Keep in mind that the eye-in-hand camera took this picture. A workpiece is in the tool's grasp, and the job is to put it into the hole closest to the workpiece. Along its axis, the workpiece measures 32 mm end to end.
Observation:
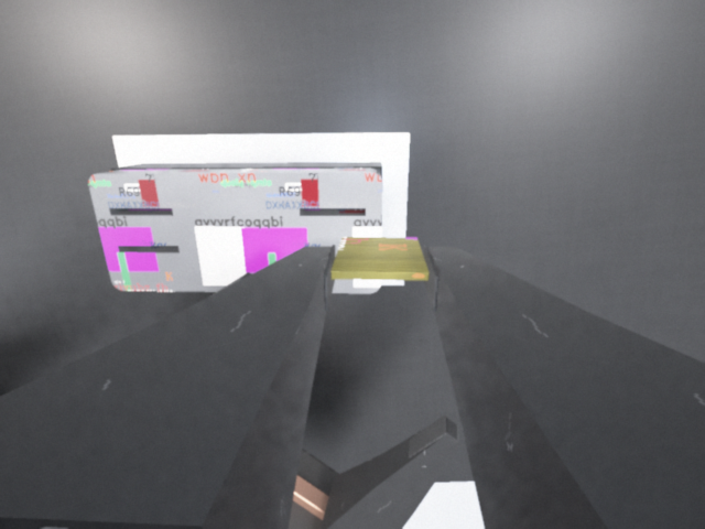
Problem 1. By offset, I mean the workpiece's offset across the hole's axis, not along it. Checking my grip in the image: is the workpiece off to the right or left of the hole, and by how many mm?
Right, 17.2 mm
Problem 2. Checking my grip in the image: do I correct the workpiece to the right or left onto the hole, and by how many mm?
Left, 17.2 mm
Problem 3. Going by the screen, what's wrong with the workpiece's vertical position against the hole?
It's low
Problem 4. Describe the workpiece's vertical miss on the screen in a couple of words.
Too far down
